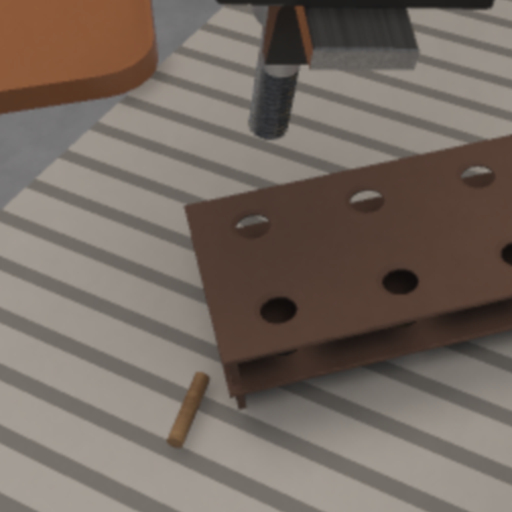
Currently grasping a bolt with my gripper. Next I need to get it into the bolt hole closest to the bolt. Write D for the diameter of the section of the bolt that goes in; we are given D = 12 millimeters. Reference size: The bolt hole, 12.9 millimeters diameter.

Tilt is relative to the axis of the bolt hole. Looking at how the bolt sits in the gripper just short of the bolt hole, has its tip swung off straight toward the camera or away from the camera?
Its tip has swung 11° away from the camera.

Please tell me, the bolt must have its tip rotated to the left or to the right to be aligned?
To the right.

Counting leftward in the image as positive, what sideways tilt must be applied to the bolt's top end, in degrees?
12°

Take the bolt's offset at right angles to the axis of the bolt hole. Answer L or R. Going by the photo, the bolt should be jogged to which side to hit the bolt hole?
L
